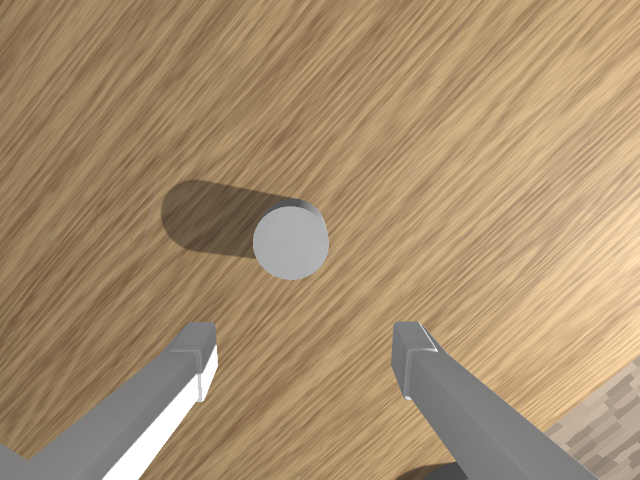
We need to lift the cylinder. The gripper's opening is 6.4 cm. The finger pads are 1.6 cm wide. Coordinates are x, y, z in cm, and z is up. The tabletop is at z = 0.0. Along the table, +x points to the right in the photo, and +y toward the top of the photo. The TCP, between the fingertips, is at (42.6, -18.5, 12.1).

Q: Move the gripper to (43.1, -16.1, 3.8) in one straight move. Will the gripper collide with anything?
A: No

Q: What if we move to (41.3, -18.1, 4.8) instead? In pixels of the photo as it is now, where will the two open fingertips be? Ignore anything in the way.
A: (222, 272) and (339, 272)

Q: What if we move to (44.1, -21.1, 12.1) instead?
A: (260, 407) and (426, 405)

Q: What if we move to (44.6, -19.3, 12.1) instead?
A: (272, 363) and (443, 362)

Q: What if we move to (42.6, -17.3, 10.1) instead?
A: (226, 294) and (382, 294)

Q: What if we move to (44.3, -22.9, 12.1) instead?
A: (267, 447) and (428, 444)

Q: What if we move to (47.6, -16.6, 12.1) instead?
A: (354, 294) and (530, 294)

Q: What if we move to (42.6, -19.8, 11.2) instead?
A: (224, 365) and (385, 364)

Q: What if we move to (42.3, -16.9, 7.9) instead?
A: (229, 268) and (367, 268)
